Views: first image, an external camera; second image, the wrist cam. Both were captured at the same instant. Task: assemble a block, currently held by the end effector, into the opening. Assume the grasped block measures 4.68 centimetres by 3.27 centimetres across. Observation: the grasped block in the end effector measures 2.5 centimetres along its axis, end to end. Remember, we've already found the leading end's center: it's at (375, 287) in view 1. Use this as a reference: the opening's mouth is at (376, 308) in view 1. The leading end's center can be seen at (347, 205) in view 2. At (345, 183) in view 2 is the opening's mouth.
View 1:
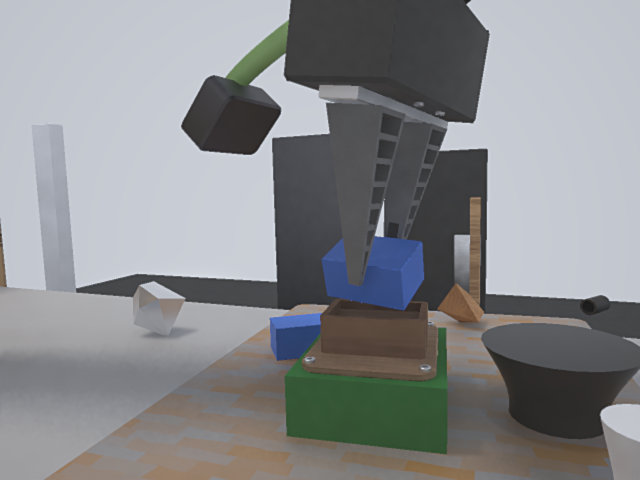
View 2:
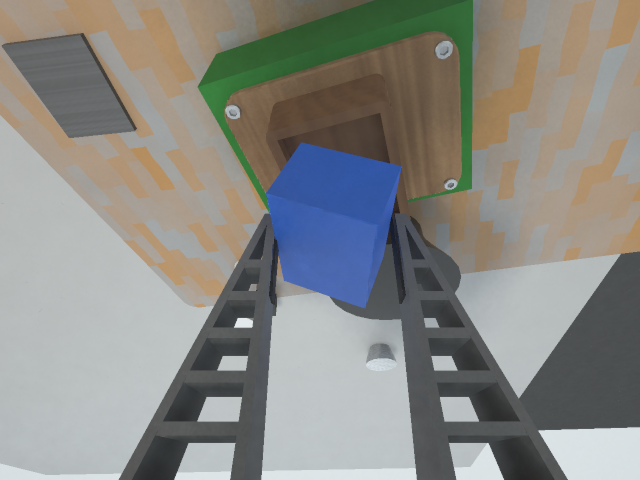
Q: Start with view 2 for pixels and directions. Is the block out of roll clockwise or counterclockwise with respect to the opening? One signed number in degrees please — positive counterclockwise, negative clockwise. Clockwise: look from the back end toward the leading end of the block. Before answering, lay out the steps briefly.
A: Across its leading end, its midline runs from (305, 194) to (391, 217)
Matched to the opening, that would run from (308, 203) to (391, 207)
So it's rolled about 17° clockwise
Answer: -17

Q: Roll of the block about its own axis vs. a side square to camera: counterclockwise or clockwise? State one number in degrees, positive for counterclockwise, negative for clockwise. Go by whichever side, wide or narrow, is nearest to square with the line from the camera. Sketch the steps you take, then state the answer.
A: Across its leading end, its midline runs from (305, 194) to (391, 217)
Square to the camera, that would run from (306, 185) to (388, 225)
So it's rolled about 16° counterclockwise
Answer: 16

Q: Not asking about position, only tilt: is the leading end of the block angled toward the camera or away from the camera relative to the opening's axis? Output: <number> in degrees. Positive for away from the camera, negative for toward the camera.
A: -3
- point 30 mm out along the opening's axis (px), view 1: (375, 257)
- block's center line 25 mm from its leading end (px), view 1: (371, 249)
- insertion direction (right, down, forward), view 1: [0.03, 0.99, 0.11]
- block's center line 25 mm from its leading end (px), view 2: (321, 258)
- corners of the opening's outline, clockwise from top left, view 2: (277, 140), (380, 112), (401, 219), (320, 235)
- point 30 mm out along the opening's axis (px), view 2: (348, 241)
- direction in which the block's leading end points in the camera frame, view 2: [0.37, -0.73, 0.57]
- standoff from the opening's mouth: 12.6 mm
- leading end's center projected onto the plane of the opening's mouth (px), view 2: (346, 183)
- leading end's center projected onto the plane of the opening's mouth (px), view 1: (376, 308)

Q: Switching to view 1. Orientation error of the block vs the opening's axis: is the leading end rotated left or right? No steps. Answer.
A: right

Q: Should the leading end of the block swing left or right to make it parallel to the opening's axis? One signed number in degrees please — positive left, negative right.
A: 5
